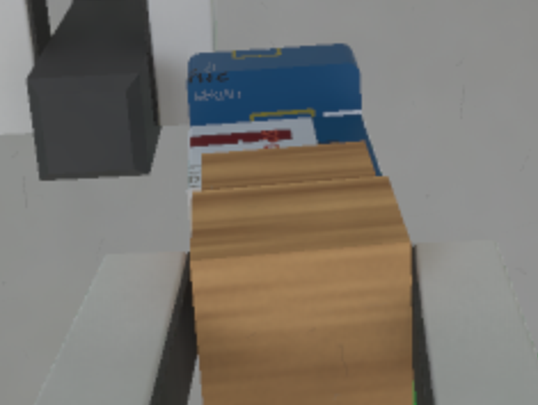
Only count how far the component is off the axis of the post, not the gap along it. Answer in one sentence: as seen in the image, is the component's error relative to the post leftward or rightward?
Its error is rightward.
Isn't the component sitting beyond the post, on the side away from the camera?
No
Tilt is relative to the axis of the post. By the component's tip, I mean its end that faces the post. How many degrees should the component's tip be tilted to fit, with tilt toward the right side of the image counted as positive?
3.4°
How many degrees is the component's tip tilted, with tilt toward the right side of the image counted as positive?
-3.4°
